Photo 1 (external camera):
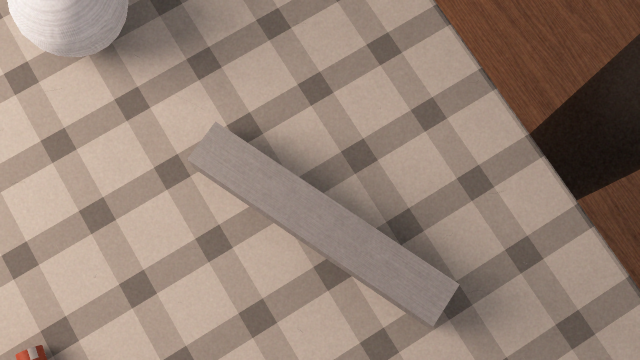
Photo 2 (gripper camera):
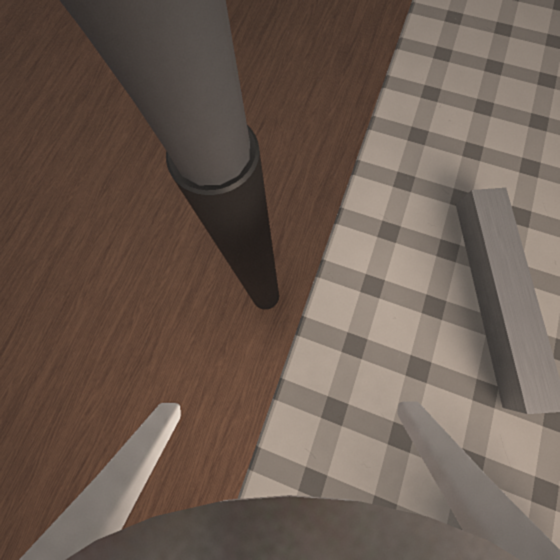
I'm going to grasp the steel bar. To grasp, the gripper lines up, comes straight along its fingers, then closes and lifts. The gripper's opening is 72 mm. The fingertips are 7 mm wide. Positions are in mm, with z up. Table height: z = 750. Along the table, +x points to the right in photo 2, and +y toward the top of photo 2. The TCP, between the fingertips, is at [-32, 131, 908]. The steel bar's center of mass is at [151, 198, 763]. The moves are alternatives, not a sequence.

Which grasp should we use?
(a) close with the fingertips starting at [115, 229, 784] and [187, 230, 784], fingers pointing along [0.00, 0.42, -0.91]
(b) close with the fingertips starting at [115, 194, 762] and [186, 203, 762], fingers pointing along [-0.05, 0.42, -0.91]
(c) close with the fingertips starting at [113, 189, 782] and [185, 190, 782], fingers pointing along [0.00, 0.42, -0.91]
(b)
